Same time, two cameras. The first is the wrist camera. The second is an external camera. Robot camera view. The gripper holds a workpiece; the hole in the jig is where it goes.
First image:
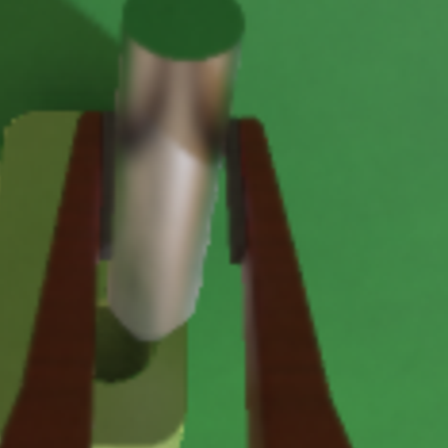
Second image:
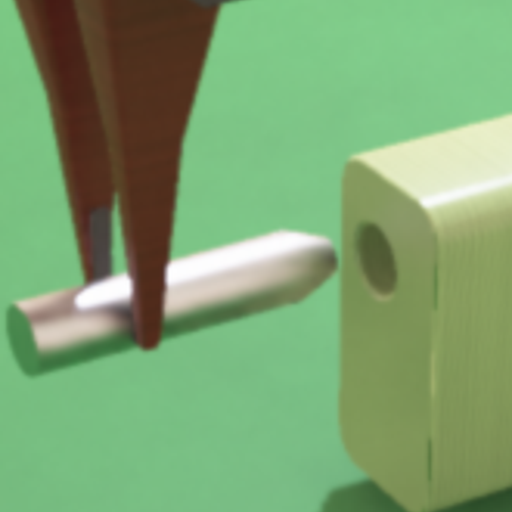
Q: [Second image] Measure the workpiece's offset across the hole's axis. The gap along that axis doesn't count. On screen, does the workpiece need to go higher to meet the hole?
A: No
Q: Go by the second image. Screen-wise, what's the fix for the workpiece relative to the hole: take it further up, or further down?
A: Take it further down on the screen.
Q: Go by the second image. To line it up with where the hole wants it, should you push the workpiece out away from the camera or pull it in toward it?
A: Pull in
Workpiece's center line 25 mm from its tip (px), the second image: (224, 285)
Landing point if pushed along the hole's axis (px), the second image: (358, 248)
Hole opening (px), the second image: (374, 261)
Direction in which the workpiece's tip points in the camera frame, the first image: [0.00, 0.61, 0.79]
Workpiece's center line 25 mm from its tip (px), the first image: (158, 237)
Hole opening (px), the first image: (108, 340)
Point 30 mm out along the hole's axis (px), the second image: (250, 295)
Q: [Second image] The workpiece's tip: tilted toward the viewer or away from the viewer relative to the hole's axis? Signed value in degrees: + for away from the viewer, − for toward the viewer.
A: 0
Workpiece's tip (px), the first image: (148, 321)
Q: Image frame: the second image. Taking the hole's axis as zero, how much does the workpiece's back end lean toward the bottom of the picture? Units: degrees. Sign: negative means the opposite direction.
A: 0
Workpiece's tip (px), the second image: (328, 256)
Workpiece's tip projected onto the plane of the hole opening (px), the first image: (145, 342)
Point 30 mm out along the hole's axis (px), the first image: (115, 243)
